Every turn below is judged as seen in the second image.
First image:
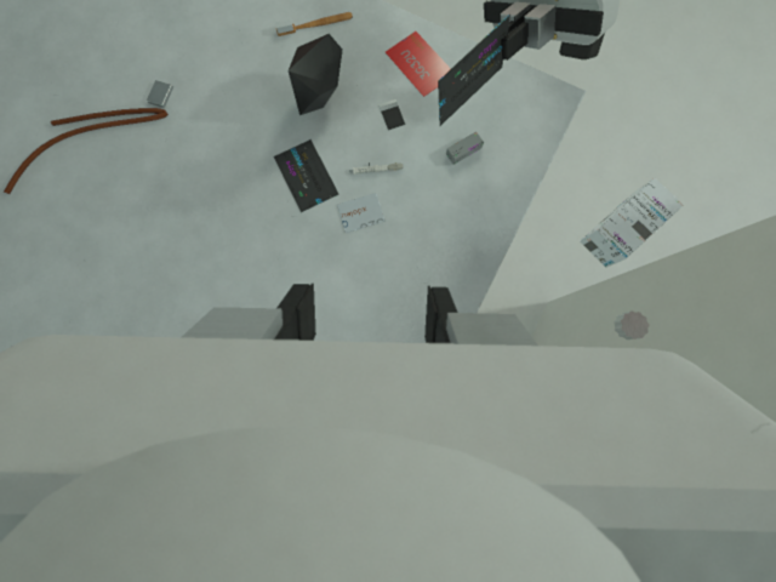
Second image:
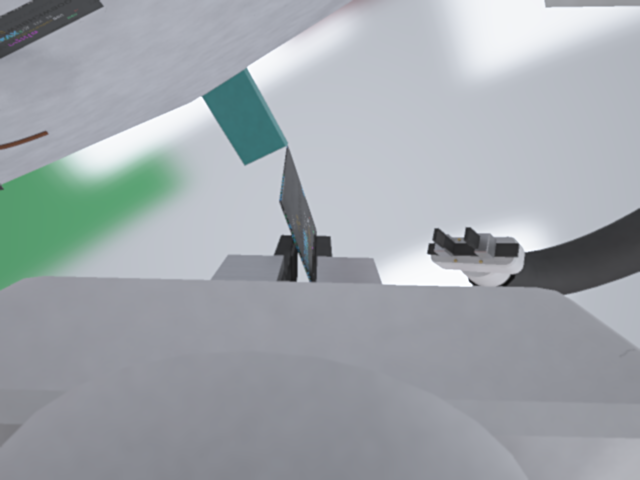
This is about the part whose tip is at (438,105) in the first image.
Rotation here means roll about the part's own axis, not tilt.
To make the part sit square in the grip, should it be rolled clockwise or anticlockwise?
Clockwise

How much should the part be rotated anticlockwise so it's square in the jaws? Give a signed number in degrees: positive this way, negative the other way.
-18
